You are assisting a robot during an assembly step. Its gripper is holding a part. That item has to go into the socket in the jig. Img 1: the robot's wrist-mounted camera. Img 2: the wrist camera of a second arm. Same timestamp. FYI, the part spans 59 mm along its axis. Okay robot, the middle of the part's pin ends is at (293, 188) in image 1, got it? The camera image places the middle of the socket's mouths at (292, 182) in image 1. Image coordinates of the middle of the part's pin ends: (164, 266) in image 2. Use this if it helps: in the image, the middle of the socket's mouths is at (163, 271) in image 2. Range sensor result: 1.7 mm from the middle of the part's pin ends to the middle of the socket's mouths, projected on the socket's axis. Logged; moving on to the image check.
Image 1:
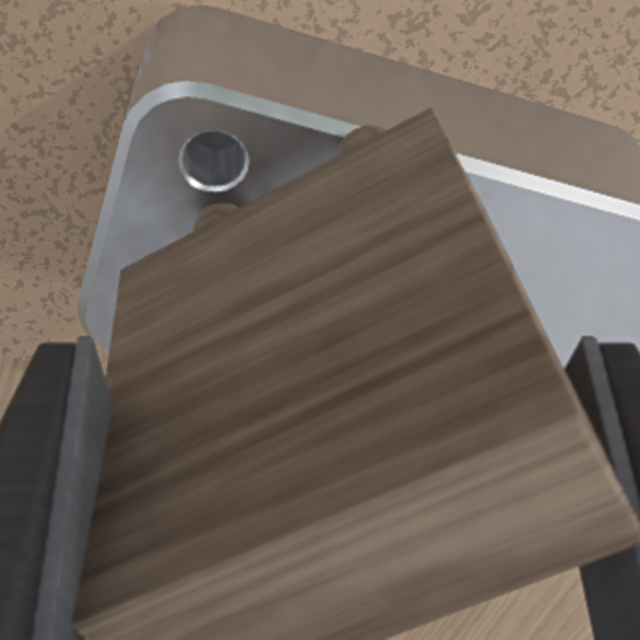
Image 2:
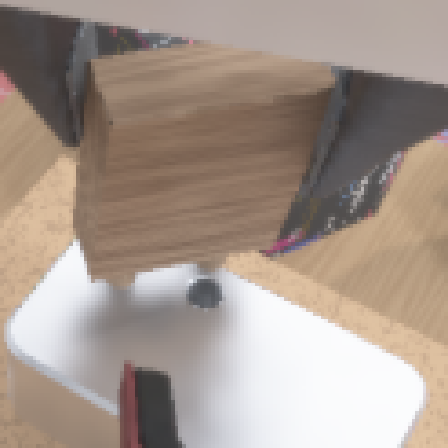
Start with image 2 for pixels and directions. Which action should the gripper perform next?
Swing the part's tail end 2 degrees left, pivoting on its tip. Twist it 48 degrees clockwise, as seen from its tail end. Then guide it straight in.
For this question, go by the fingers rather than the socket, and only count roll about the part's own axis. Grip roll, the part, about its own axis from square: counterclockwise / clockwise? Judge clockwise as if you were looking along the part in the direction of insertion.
counterclockwise
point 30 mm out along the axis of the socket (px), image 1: (304, 323)
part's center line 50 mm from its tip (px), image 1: (341, 494)
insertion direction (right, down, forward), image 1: [-0.02, -0.51, 0.86]
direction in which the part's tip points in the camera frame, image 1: [-0.06, -0.53, 0.85]
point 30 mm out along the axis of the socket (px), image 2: (180, 183)
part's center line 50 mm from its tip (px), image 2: (204, 109)
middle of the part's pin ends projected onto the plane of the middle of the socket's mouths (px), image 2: (163, 271)
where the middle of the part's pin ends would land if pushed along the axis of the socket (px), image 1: (293, 182)
